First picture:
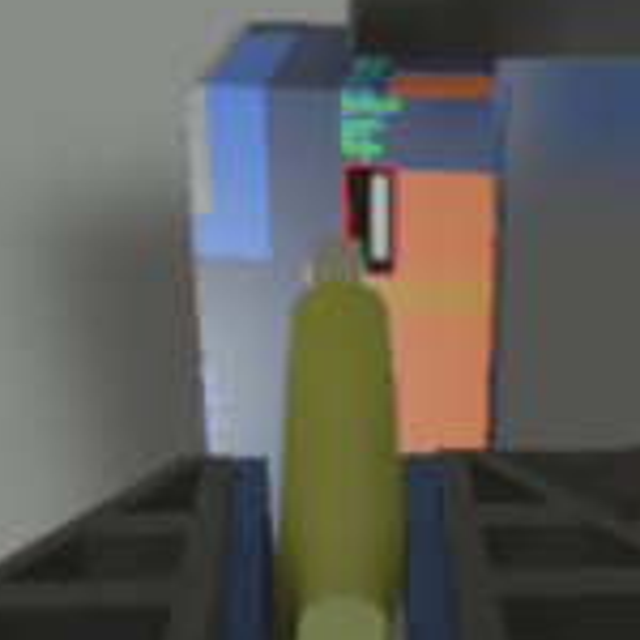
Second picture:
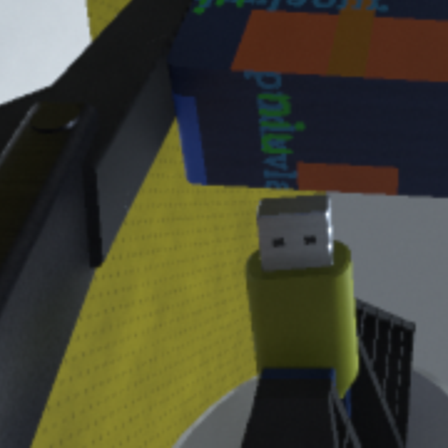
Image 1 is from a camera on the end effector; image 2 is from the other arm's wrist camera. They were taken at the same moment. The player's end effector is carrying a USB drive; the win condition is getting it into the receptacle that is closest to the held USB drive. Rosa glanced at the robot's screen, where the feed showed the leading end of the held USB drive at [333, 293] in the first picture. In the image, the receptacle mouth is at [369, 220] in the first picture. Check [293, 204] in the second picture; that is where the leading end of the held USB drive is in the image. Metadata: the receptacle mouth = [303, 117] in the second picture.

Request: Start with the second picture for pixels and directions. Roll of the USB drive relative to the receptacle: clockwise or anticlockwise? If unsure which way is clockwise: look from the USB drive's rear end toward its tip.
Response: clockwise
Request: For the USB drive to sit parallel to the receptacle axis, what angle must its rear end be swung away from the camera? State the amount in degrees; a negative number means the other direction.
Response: 11
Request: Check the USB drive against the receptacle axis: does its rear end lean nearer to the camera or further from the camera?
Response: nearer
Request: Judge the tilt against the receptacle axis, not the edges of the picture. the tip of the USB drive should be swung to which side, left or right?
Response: right
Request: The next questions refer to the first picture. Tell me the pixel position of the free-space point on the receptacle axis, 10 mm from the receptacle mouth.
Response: [354, 262]
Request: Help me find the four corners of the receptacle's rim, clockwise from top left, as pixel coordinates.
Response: [346, 165], [392, 168], [392, 273], [347, 270]
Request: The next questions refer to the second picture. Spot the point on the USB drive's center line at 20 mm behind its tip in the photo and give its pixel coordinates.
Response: [301, 293]
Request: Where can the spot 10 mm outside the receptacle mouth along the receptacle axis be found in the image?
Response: [305, 160]
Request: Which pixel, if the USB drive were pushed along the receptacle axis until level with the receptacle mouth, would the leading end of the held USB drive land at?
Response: [287, 116]
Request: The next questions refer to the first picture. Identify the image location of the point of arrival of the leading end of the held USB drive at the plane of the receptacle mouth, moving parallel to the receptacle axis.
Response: [369, 198]
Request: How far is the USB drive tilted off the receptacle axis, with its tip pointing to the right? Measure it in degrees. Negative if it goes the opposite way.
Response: -11
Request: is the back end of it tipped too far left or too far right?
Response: right
